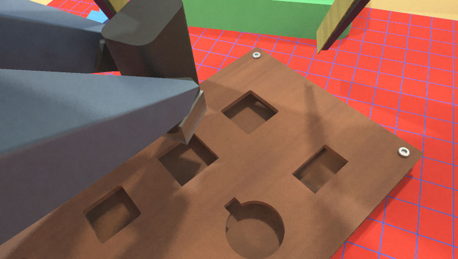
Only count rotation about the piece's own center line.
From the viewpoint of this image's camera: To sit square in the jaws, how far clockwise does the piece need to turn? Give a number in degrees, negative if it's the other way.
26
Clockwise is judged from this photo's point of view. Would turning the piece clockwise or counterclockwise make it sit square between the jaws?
Clockwise
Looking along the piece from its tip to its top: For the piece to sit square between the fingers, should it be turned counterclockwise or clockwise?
Counterclockwise
